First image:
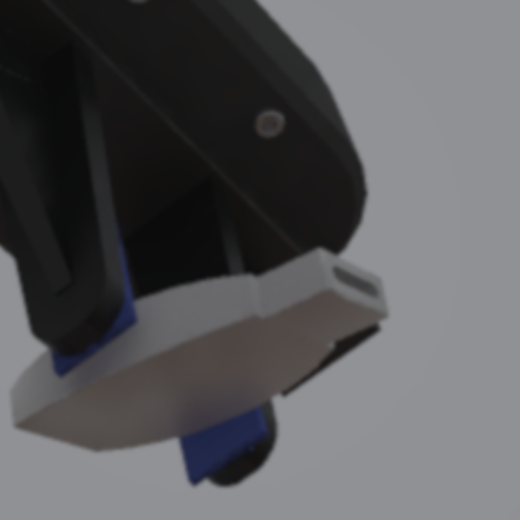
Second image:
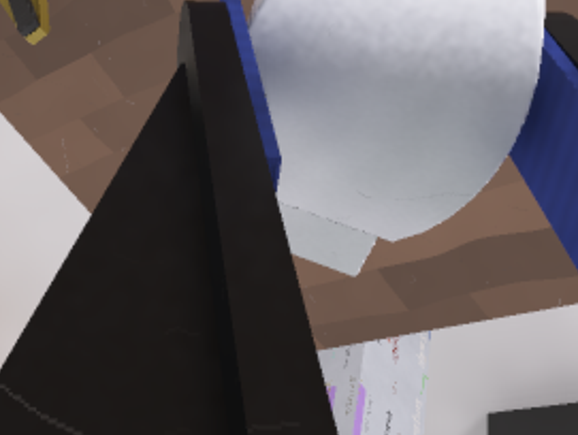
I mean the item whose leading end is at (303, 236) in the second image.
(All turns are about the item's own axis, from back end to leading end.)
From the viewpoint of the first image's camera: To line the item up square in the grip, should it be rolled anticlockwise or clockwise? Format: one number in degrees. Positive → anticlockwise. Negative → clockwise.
-19.8
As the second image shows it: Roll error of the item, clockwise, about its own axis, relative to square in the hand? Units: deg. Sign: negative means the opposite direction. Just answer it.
19.8
